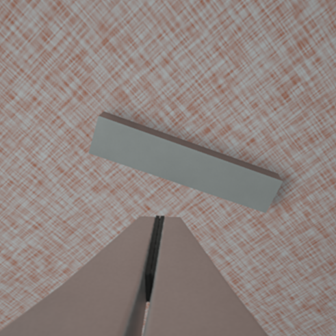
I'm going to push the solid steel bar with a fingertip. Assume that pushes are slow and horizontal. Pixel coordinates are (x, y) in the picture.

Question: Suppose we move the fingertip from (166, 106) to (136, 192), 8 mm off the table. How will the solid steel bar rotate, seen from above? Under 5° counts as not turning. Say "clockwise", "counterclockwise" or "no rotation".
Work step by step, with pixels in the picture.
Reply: In the picture, it goes mostly down.
The center of mass is at (187, 163).
The push's line passes left of the center of mass.
Pushing down, left of the center of mass, turns it counterclockwise.
Answer: counterclockwise
